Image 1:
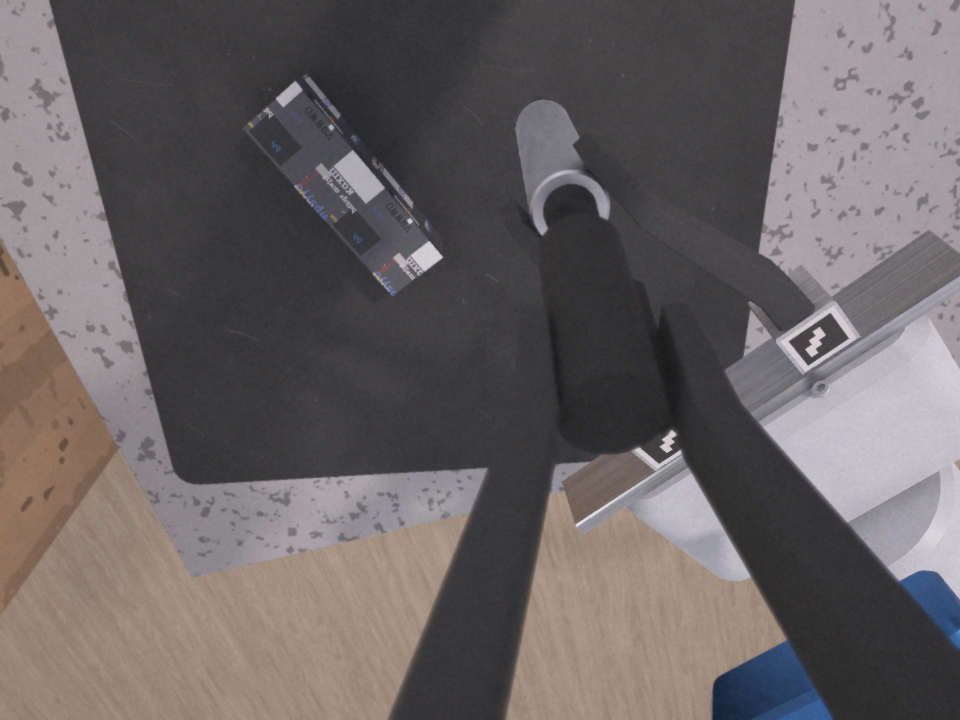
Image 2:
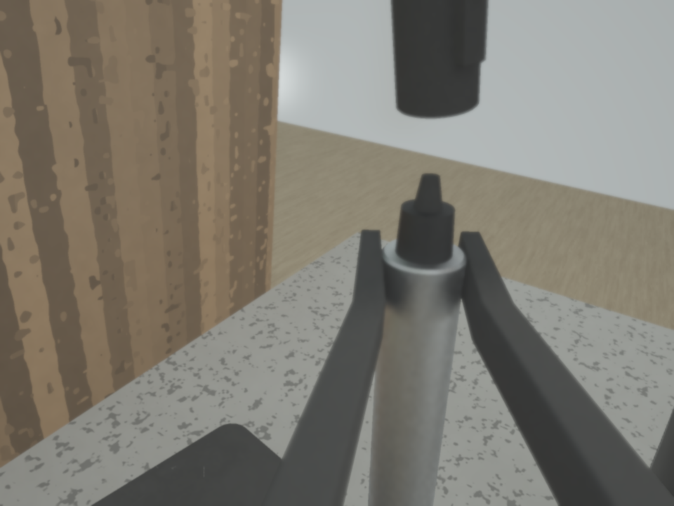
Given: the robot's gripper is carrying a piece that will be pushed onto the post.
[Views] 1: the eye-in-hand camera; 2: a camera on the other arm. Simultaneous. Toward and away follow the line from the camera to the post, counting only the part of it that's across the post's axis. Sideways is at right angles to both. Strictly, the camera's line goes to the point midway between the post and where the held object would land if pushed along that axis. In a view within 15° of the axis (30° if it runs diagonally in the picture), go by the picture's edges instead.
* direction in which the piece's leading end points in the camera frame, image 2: [0.11, 0.83, 0.55]
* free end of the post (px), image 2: x=430, y=175
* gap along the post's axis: 12.9 mm
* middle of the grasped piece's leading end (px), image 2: x=437, y=105
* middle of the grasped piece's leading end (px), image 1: x=579, y=250

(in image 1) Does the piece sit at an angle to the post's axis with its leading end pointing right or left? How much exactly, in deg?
3° right

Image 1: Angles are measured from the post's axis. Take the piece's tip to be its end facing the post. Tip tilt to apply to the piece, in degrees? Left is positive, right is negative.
+3°

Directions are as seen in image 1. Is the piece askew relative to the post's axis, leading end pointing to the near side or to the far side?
near side
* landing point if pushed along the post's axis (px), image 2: x=430, y=172
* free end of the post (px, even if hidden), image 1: x=578, y=236
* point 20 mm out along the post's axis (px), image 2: x=441, y=66
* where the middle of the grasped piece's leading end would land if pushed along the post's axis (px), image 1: x=572, y=226
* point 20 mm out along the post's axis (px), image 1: x=591, y=275
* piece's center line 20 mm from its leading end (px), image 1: x=592, y=315

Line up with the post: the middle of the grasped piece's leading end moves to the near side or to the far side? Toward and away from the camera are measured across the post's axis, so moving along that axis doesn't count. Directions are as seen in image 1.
far side

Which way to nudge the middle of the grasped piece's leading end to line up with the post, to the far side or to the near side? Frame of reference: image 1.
far side
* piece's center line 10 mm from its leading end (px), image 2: x=436, y=48

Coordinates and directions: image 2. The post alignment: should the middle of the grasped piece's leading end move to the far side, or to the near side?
near side

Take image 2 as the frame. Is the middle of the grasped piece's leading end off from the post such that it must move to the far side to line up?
no

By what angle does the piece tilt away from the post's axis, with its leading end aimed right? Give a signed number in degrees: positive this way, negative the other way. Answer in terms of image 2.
5

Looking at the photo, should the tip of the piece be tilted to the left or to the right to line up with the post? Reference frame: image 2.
To the left.
